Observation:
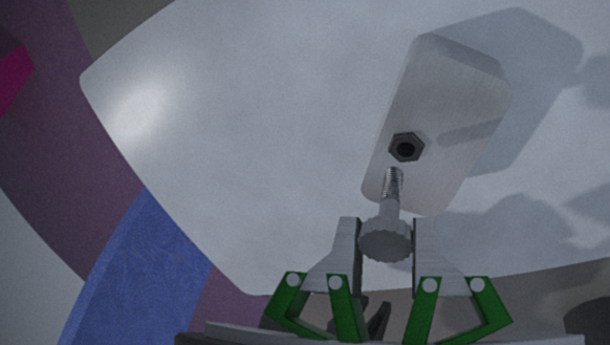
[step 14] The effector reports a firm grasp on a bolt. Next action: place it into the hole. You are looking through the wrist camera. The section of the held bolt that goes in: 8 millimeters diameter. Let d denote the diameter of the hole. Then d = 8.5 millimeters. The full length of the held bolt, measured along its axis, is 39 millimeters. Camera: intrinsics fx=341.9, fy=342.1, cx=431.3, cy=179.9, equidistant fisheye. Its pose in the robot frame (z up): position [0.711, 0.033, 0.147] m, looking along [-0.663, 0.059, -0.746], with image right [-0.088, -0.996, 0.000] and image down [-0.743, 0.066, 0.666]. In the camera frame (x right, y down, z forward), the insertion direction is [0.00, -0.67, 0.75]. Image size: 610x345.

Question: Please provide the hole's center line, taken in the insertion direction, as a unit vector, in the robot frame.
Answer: [0.00, 0.00, -1.00]
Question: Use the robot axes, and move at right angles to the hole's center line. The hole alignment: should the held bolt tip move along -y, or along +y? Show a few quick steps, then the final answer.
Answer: Move right ≈ 3.9 mm, along [-0.23, -0.97, 0.00]
Move farther from the camera ≈ -4.3 mm, along [-0.97, 0.23, 0.00]
y: 3.9 × -0.97 + -4.3 × 0.23 = -4.8 mm
Answer: -y
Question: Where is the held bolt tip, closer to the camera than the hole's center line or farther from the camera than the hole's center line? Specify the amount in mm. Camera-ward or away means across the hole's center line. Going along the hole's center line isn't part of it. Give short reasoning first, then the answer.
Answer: Tip at (394, 172), hole at (405, 149)
Gap along the axis ≈ 11.4 mm
Pushed straight in, it lands at (396, 156)
Its miss has a component of 7.7 px farther from the camera
Scale that way ≈ 1.8 px/mm
Offset = 7.7 / 1.8 = 4.3 mm
Answer: Farther, 4.3 mm
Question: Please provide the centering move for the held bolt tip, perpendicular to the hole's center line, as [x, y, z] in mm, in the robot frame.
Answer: [3.2, -4.8, 0.0]
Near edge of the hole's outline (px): (406, 141)
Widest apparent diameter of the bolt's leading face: 18 px
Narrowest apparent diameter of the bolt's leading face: 14 px
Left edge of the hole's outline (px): (396, 148)
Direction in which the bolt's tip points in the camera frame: [0.00, -0.67, 0.75]
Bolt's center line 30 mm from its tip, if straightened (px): (387, 227)
